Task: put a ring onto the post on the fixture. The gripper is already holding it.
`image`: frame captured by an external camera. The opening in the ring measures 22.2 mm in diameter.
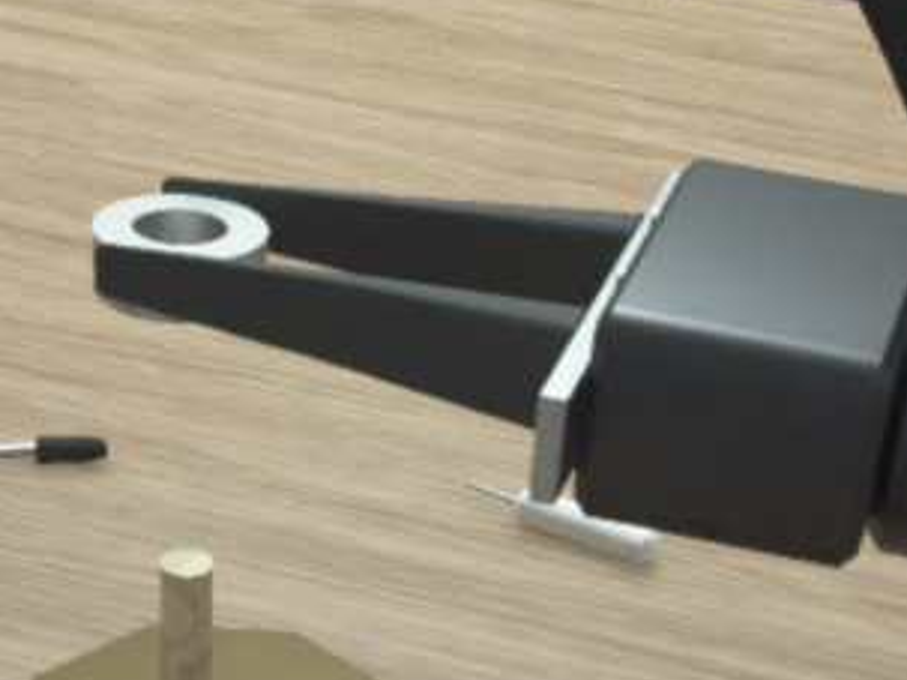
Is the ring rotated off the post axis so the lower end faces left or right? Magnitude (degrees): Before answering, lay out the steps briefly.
Lower end at [179, 289]
10 mm back along its center line: [179, 246]
If it were straight, that would be at [179, 247]
The difference has a component of 0.4 px right
At about 4.46 px/mm, that's 0.4 / 4.46 = 0.1 mm
Its rear end leans asin(0.1 / 10) = 1° that way, so its lower end points left
So: Left, 1°

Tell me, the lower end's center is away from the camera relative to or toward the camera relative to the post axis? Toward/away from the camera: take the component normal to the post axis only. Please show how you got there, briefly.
Lower end at [179, 289], post at [186, 562]
Gap along the axis ≈ 67.9 mm
Pushed straight on, it lands at [177, 551]
Its miss has a component of 10.6 px away from the camera
Scale that way ≈ 2.08 px/mm
Offset = 10.6 / 2.08 = 5.1 mm
So: Away

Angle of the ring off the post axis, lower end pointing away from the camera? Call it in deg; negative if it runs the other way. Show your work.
If it were straight, the ring would be seen about 66° from end-on
It's seen about 68° from end-on
Its rear end leans 68 - 66 = 2° away from the camera, so its lower end points toward the camera
So: -2

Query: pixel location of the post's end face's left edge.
[160, 562]

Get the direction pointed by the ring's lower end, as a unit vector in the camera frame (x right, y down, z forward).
[-0.06, 0.79, 0.60]

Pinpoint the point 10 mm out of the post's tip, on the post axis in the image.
[186, 526]

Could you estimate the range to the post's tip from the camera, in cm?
62.3 cm

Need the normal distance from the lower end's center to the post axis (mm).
5.6 mm
